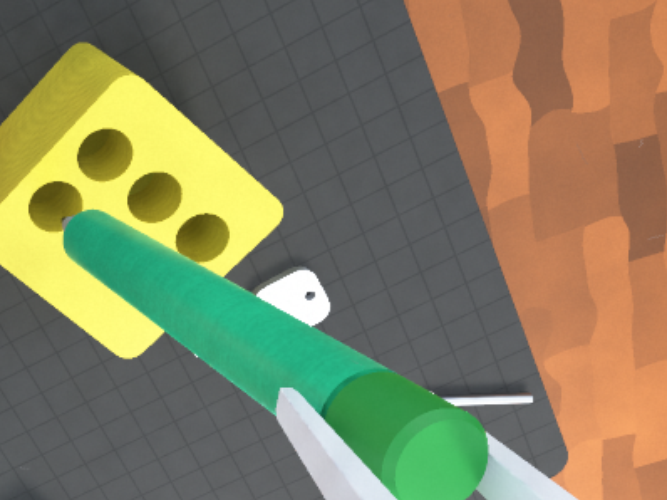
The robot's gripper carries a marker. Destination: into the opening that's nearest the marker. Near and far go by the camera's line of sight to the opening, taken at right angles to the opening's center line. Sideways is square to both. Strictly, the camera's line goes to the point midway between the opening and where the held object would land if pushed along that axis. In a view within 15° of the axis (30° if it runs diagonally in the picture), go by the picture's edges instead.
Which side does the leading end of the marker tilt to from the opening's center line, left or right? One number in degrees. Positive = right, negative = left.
-11
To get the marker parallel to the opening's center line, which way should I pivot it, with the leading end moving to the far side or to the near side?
near side
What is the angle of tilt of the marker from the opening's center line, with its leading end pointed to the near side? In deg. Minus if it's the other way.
-2
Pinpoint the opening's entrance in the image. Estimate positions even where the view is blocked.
(55, 207)
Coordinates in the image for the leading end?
(63, 220)
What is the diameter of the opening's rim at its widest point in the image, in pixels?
56 px
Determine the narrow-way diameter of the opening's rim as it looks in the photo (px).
50 px
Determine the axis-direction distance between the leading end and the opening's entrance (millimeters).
10.0 mm
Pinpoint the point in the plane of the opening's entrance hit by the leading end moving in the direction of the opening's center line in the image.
(55, 207)
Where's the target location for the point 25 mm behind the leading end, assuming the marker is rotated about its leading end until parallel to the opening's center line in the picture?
(86, 258)
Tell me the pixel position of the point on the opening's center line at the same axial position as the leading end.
(63, 220)
